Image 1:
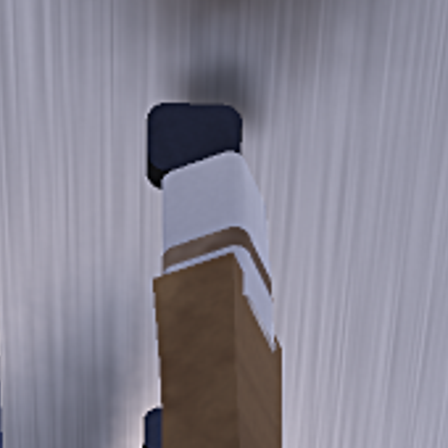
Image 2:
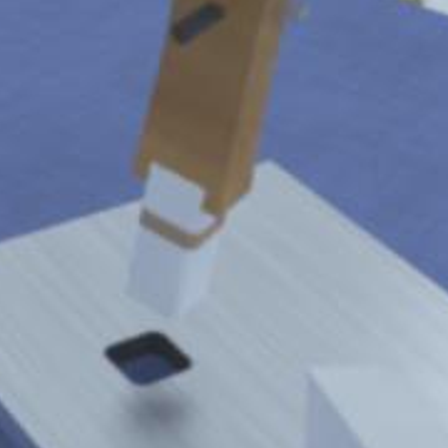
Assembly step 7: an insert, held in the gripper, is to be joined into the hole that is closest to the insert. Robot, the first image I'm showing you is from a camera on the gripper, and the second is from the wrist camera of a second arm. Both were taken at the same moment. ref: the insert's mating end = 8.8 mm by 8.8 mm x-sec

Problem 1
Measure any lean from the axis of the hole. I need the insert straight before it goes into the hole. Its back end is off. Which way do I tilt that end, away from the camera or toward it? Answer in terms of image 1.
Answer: Toward the camera.

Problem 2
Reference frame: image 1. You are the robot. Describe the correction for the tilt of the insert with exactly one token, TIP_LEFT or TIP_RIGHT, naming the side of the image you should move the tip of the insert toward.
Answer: TIP_RIGHT

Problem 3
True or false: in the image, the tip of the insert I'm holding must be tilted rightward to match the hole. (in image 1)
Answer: True

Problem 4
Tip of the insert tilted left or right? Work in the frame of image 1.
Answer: Left

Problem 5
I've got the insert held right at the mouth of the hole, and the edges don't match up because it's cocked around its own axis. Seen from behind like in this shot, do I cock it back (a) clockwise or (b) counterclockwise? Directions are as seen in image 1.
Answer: a

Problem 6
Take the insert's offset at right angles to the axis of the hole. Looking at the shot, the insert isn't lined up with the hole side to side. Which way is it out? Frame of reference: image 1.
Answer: Right

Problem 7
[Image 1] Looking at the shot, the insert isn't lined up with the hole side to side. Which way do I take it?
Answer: Left

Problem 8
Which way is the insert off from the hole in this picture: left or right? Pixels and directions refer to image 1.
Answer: right
